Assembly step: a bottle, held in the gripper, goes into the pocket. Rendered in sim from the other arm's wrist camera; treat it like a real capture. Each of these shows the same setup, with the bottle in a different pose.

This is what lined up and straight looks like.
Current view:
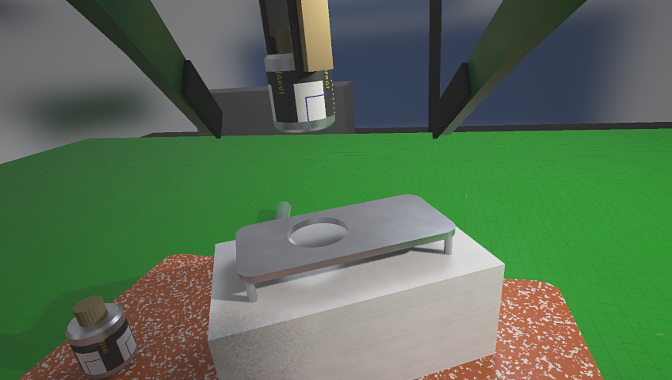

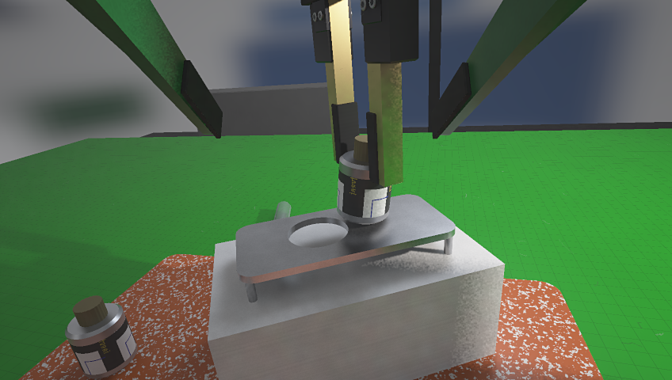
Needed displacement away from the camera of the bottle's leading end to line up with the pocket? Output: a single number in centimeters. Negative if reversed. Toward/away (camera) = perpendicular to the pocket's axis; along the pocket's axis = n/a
-1.3
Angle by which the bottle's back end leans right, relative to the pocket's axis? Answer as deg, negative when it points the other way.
7.4
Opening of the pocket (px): (317, 231)

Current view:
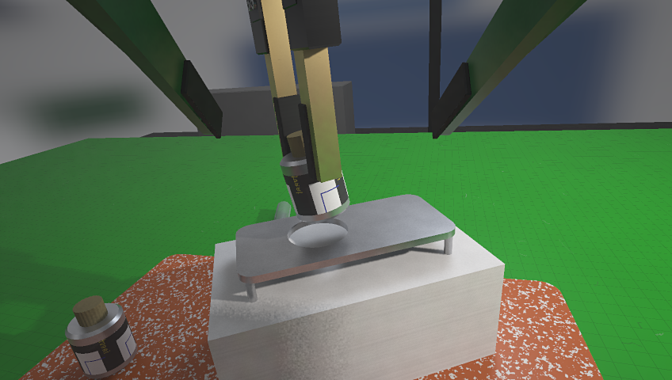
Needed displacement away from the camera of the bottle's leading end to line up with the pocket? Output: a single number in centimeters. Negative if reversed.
-0.2
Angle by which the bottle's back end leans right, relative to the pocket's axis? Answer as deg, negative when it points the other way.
-9.4
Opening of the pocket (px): (317, 231)

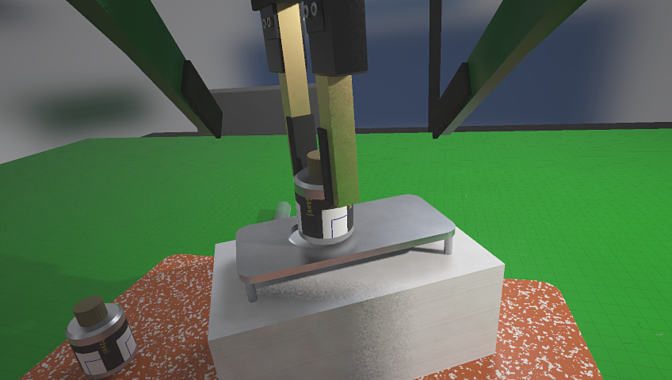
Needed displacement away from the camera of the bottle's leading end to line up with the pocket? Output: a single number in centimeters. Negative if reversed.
0.4
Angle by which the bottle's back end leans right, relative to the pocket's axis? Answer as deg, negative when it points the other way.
2.7
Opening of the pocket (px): (317, 231)

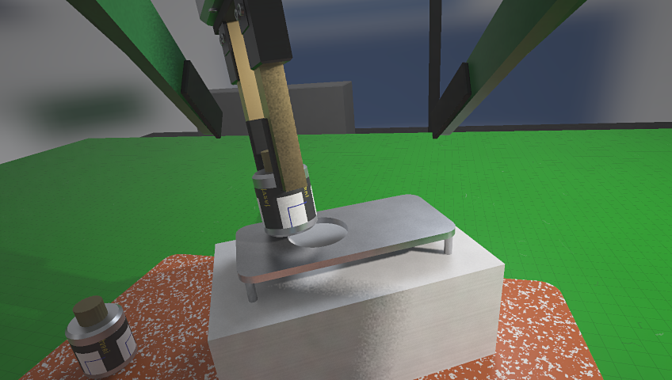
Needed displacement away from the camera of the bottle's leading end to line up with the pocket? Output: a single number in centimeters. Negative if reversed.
-0.5
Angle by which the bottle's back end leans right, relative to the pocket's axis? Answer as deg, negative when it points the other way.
-3.9
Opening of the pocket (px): (317, 231)

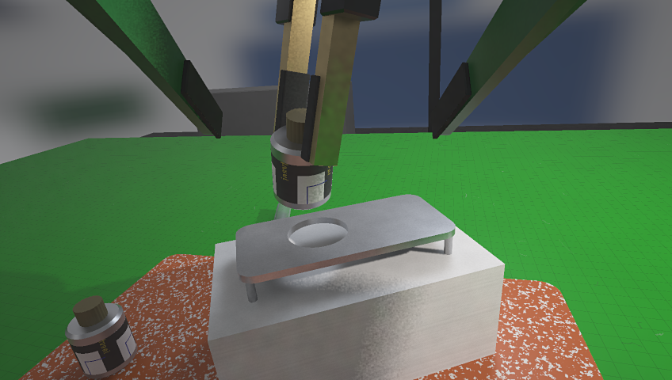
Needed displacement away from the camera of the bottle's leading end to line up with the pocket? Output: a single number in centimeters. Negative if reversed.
0.2
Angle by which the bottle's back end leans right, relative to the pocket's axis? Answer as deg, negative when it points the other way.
6.3
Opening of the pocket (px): (317, 231)

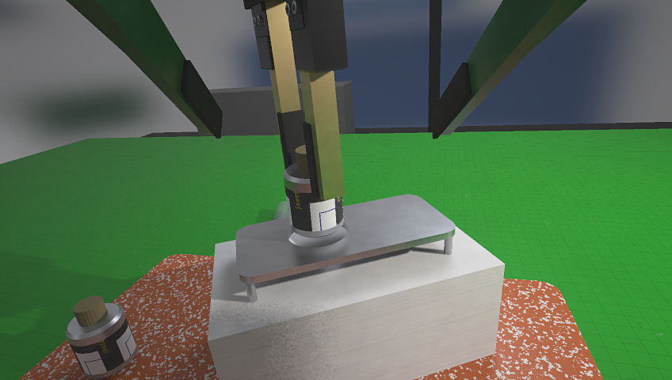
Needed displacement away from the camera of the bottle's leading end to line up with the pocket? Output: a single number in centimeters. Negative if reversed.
-0.3
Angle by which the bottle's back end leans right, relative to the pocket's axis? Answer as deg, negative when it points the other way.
1.3
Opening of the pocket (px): (317, 231)

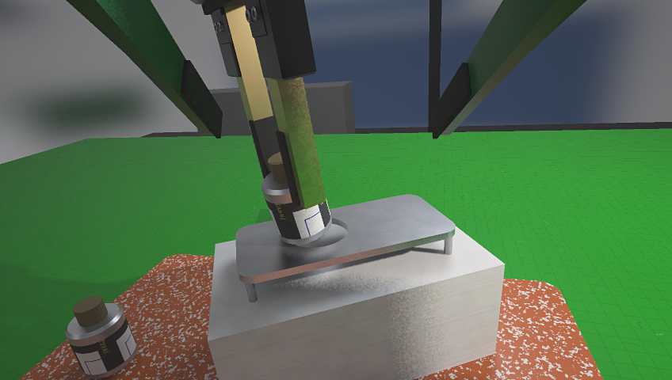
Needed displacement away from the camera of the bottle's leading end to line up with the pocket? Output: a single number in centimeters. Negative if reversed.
0.0
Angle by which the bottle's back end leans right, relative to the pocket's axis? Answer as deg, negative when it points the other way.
-8.5
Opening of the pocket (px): (317, 231)
